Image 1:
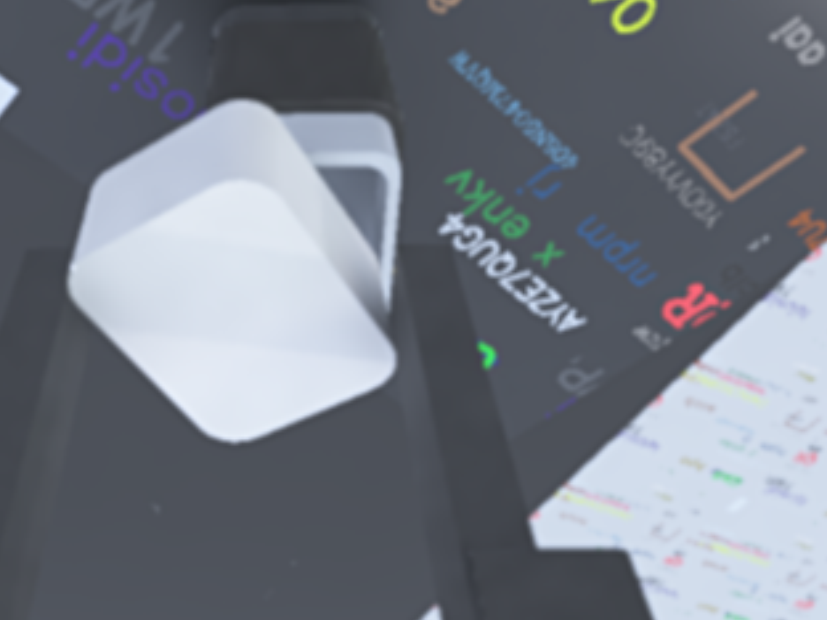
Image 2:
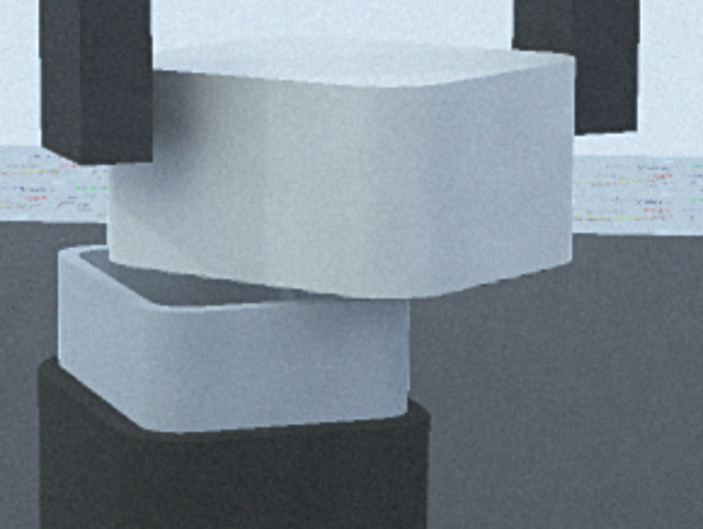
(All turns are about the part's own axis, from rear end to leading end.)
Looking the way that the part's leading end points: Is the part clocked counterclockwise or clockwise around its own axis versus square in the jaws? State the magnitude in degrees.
32 deg counterclockwise
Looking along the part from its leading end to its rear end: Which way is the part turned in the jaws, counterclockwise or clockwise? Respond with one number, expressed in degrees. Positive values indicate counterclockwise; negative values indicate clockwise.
-32
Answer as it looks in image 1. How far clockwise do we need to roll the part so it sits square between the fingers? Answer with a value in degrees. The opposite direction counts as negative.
32
